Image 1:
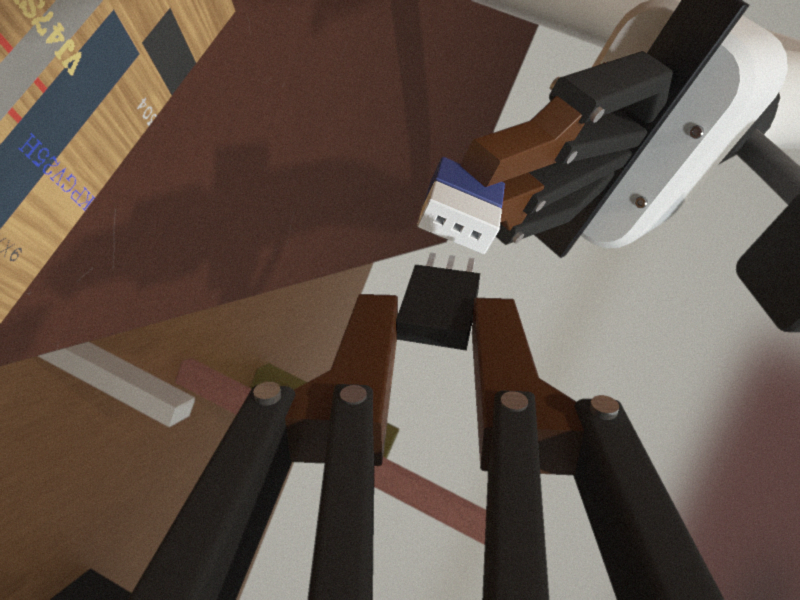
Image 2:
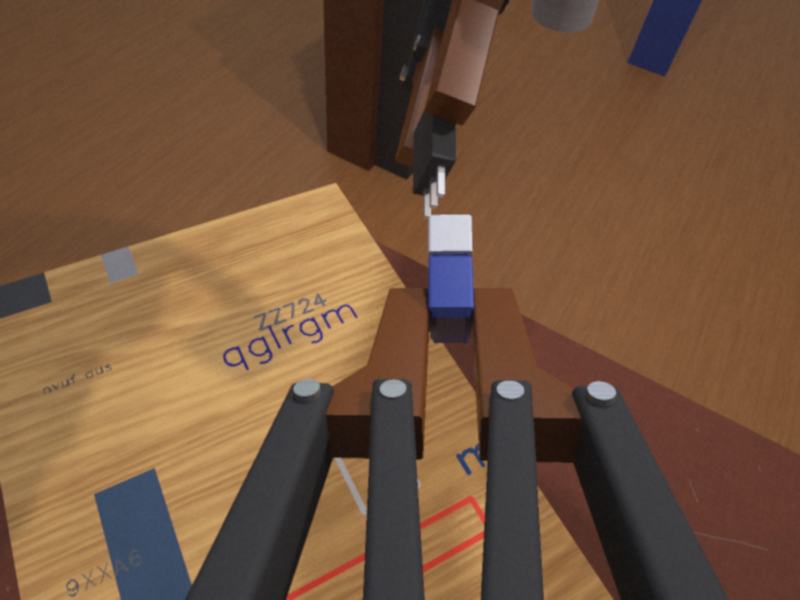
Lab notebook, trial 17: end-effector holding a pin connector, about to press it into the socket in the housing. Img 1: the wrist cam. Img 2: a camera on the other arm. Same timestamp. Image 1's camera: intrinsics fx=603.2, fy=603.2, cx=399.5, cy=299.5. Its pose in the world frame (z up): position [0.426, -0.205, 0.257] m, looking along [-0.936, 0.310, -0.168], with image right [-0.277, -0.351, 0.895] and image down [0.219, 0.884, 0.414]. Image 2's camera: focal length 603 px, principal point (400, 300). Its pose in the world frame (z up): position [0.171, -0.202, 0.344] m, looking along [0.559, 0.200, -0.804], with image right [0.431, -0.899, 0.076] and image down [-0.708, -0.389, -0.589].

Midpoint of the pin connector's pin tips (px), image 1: (452, 257)
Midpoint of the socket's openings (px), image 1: (457, 228)
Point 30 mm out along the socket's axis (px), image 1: (441, 303)
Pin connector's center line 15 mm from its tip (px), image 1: (442, 294)
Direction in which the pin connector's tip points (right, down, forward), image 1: [0.22, -0.64, 0.74]
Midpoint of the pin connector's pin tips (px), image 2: (433, 206)
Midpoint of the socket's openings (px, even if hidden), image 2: (449, 235)
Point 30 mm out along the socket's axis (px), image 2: (448, 136)
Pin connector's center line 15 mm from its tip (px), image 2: (433, 158)
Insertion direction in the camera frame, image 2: [-0.02, 0.92, -0.40]
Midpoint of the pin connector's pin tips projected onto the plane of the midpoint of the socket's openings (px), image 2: (433, 233)
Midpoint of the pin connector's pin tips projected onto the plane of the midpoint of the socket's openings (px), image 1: (455, 240)

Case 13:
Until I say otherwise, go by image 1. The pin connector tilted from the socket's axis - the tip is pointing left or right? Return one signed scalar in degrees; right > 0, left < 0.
2

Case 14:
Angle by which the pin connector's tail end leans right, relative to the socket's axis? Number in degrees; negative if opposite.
-2

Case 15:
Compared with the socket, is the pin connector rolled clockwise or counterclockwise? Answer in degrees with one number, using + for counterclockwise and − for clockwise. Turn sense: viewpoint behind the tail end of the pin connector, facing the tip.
20

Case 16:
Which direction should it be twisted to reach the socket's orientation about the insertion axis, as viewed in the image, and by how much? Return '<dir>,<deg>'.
clockwise,20

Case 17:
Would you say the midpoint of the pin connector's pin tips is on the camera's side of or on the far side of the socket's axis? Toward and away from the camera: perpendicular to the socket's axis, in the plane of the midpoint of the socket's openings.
Far side

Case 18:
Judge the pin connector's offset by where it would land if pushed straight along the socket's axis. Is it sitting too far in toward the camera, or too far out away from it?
Too far out away from it

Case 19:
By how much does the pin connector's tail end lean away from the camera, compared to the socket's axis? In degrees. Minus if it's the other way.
-1

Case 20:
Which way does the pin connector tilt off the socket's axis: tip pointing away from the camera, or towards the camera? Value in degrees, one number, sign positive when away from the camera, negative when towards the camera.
1

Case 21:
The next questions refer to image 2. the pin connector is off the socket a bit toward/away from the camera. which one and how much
toward, 1.2 mm

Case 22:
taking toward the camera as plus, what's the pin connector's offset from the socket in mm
+1.2 mm
